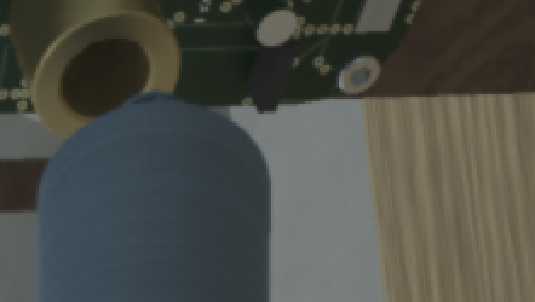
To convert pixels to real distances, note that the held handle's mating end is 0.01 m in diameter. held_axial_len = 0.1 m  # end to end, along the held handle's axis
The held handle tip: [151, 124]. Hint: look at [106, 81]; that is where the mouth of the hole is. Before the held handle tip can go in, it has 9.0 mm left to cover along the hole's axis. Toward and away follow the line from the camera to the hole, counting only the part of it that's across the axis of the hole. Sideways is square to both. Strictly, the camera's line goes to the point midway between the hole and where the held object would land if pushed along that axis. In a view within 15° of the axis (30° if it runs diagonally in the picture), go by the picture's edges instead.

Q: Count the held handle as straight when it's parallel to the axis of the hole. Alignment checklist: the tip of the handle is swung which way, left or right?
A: right
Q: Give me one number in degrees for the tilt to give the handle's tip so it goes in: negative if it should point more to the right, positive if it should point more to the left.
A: +12°
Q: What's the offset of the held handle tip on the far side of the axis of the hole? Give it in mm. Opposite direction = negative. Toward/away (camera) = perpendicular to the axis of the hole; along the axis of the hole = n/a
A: 2.3
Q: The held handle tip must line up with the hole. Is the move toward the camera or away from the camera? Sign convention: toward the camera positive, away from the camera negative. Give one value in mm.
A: 2.3
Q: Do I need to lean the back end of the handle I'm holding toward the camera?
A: No.
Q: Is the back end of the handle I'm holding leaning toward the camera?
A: Yes.
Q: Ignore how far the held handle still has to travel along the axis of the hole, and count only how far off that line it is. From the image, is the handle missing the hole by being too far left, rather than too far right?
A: No
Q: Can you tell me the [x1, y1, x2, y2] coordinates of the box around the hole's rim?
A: [62, 40, 151, 119]
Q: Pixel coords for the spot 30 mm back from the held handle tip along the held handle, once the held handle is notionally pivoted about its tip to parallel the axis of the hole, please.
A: [221, 283]
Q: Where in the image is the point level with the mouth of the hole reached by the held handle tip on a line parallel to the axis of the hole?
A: [134, 83]
